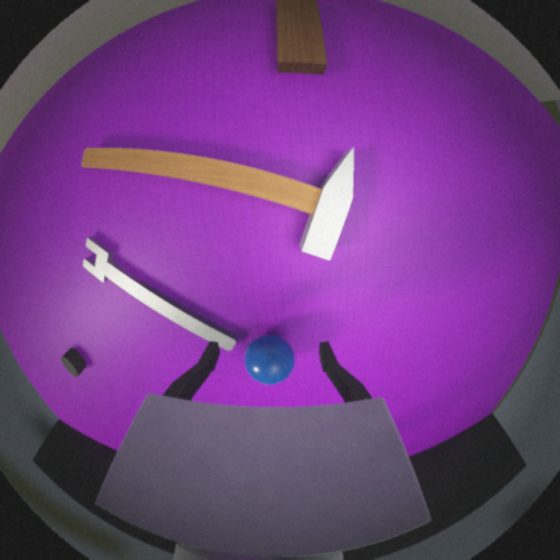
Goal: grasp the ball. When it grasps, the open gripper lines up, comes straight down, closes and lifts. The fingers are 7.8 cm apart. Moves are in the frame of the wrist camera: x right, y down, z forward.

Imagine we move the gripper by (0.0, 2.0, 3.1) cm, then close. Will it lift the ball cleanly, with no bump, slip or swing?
Yes.
